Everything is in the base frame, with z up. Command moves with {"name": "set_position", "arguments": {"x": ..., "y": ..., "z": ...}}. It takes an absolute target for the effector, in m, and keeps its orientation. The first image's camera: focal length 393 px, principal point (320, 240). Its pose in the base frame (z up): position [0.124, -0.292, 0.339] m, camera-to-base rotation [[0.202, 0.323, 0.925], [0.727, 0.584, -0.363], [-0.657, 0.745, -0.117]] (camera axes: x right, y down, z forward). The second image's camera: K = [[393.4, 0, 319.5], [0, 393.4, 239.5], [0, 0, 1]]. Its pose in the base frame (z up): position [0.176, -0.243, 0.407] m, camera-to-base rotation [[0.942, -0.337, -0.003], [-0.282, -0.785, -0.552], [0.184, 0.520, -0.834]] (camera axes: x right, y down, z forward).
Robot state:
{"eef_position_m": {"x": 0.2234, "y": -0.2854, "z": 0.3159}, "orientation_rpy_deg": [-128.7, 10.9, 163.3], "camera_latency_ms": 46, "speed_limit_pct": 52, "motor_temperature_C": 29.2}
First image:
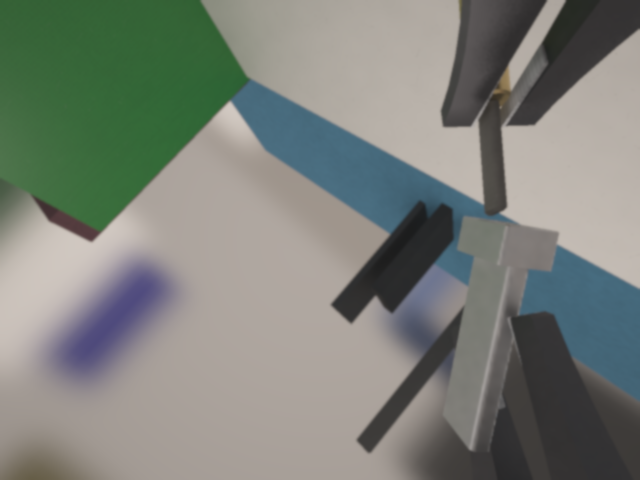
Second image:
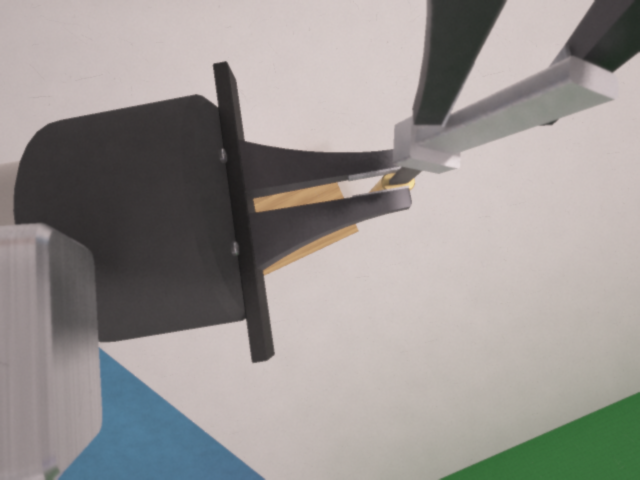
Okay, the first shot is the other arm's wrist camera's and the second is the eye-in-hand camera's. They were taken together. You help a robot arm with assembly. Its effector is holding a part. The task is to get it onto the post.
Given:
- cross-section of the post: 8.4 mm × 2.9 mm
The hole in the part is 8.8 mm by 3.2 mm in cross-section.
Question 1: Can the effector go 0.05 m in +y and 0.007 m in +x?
{"name": "set_position", "arguments": {"x": 0.2304, "y": -0.2354, "z": 0.3159}}

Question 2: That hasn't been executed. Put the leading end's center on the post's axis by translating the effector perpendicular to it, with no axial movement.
{"name": "set_position", "arguments": {"x": 0.2279, "y": -0.2870, "z": 0.3160}}
